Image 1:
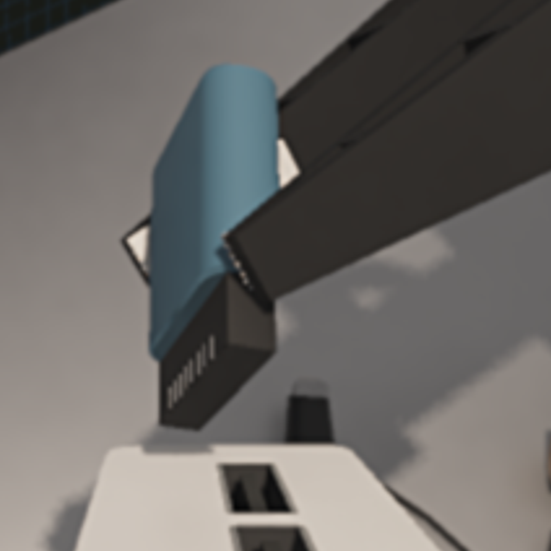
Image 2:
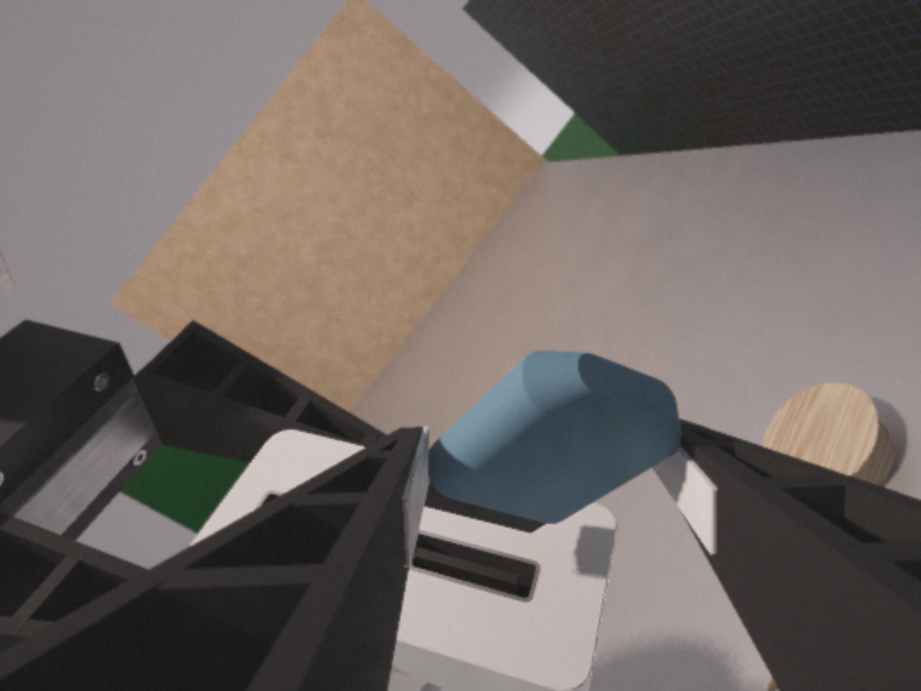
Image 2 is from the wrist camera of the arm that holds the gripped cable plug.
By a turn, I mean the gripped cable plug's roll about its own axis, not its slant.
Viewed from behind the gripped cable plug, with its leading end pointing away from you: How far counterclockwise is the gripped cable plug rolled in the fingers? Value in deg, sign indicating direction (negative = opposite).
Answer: -3
